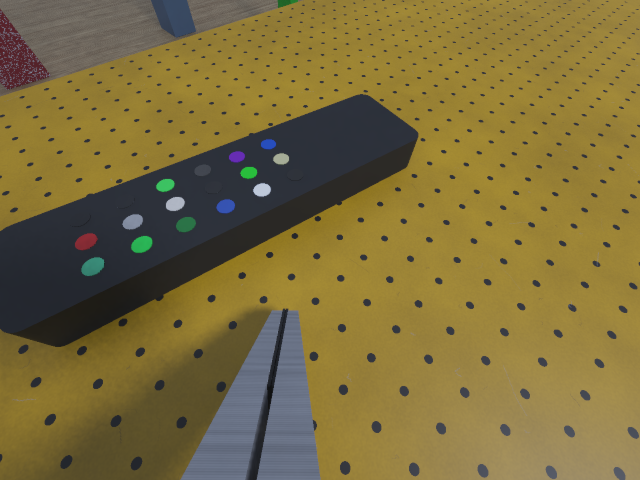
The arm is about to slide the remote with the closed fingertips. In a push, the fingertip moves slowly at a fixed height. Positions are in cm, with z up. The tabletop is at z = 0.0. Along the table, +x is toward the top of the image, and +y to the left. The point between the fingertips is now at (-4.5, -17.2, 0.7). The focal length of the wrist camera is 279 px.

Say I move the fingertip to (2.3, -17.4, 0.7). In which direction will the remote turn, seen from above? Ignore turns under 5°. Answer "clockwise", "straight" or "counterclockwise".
counterclockwise

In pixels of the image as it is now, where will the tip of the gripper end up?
(300, 180)

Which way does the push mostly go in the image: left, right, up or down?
up

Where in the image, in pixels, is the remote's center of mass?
(244, 191)
